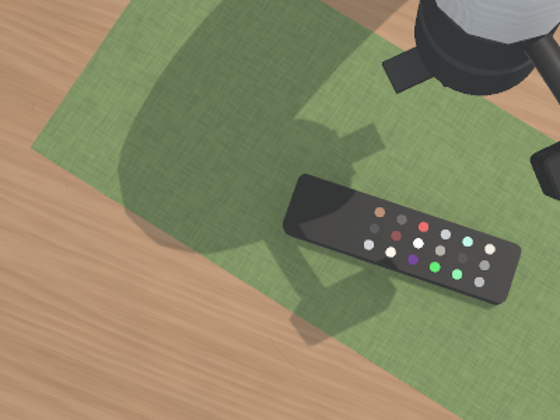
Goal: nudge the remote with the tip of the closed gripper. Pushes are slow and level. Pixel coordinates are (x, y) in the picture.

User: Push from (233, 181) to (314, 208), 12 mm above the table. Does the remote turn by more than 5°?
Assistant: No

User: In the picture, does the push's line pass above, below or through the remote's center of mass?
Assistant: Through it

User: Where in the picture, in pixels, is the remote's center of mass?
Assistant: (401, 239)

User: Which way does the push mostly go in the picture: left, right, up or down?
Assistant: right
